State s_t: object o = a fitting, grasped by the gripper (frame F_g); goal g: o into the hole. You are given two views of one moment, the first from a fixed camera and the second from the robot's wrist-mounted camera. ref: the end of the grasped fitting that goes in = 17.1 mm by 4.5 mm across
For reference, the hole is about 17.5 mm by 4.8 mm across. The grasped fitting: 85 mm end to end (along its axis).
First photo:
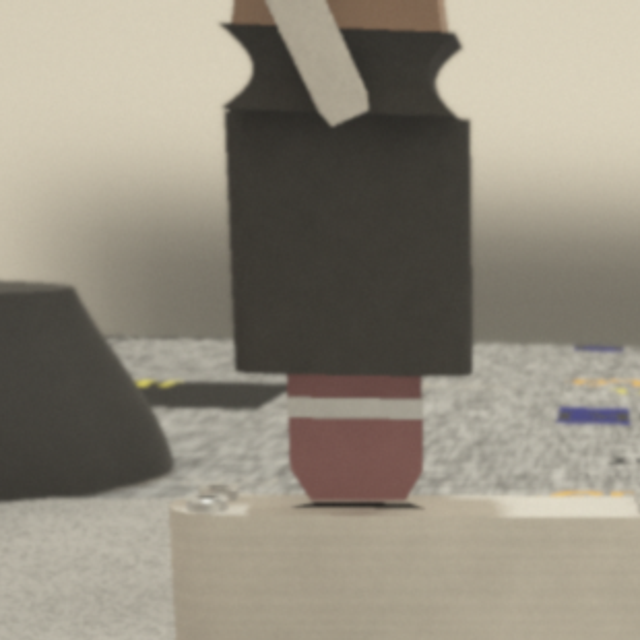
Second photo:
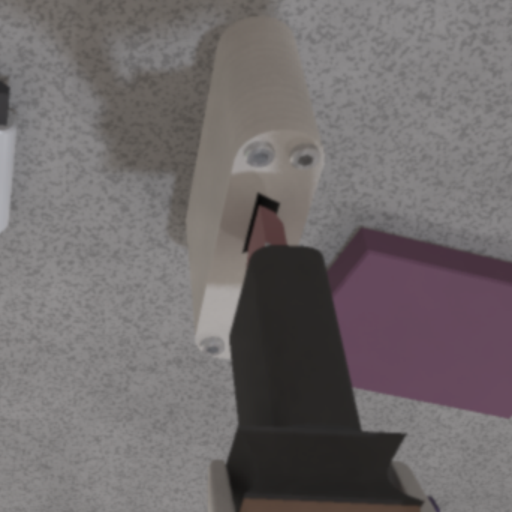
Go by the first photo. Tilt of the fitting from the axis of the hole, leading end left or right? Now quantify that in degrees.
0°
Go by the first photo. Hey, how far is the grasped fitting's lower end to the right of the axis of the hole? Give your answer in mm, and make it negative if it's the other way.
0.0
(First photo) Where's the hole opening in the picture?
(359, 505)
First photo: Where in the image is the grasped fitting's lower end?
(359, 498)
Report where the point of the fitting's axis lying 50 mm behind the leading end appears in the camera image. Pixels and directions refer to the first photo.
(349, 103)
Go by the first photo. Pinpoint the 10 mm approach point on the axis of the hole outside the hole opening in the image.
(357, 429)
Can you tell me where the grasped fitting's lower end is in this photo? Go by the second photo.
(262, 228)
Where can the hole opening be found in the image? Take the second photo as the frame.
(261, 224)
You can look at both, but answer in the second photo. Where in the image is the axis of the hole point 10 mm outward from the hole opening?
(268, 266)
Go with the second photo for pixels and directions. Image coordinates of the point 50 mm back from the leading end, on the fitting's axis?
(303, 486)
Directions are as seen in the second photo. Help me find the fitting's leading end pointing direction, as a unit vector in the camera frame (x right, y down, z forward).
[0.02, -0.66, 0.75]
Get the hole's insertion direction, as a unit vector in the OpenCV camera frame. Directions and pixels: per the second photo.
[0.01, -0.66, 0.75]
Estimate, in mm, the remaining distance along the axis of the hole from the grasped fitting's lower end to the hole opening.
0.9 mm
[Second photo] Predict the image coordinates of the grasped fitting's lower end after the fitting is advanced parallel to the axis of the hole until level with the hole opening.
(261, 224)
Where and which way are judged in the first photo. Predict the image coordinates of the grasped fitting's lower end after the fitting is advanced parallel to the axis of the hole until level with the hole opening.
(359, 505)
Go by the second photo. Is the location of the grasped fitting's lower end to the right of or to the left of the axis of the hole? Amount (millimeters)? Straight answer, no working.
0.0 mm
